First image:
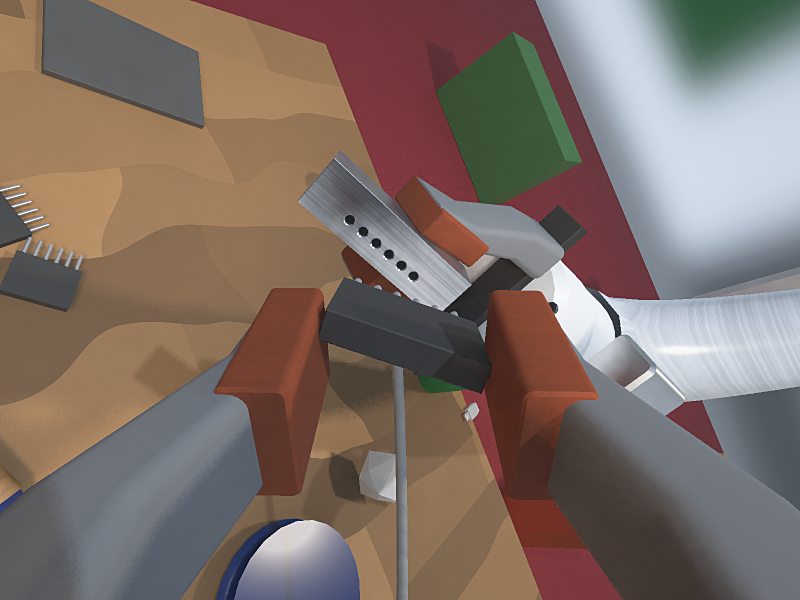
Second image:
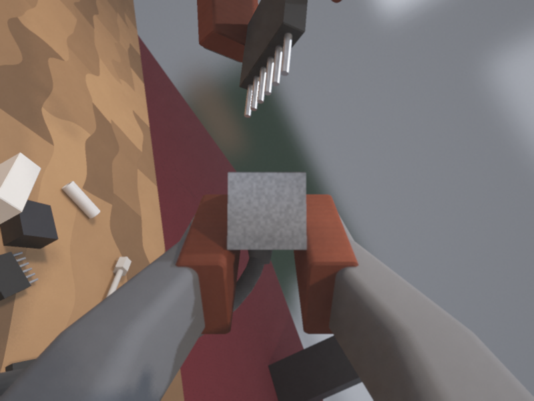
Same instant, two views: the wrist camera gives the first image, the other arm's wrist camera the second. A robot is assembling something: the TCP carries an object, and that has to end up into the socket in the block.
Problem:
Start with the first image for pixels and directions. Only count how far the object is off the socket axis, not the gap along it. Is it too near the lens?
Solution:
No
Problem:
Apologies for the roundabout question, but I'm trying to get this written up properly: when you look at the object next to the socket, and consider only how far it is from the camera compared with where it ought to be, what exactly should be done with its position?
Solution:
Move it closer to the camera
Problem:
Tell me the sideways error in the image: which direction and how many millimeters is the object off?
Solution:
Right, 6.1 mm
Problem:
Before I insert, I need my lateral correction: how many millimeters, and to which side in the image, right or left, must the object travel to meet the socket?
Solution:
6.1 mm, left
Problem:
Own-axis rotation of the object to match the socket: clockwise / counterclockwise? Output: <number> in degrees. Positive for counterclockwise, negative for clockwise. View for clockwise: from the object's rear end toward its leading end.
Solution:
-24
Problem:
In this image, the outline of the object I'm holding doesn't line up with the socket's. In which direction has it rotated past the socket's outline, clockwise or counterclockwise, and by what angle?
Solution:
Counterclockwise, 24°.
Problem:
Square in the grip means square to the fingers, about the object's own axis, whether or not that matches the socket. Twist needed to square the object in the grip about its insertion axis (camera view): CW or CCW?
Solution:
CCW
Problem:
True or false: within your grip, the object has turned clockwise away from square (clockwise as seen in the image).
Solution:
True
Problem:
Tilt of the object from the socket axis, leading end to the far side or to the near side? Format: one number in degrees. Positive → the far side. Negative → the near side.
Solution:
10
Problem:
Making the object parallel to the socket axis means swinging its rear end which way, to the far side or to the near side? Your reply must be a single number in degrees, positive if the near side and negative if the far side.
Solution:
-10
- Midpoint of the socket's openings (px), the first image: x=382, y=249
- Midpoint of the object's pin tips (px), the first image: x=406, y=298
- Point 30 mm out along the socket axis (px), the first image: x=380, y=292
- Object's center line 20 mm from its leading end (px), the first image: x=405, y=324
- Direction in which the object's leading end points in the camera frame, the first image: [0.02, -0.28, 0.96]
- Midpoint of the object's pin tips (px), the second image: x=263, y=97
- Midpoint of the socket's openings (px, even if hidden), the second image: x=260, y=188
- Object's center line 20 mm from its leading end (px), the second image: x=270, y=36
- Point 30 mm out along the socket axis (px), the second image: x=260, y=90
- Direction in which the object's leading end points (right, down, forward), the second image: [-0.10, 0.97, -0.22]
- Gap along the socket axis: 24.5 mm
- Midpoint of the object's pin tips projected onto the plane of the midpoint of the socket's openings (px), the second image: x=263, y=184
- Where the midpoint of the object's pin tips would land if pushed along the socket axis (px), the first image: x=403, y=263
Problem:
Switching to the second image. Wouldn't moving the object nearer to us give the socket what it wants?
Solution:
No
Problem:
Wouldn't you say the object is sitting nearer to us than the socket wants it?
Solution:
Yes
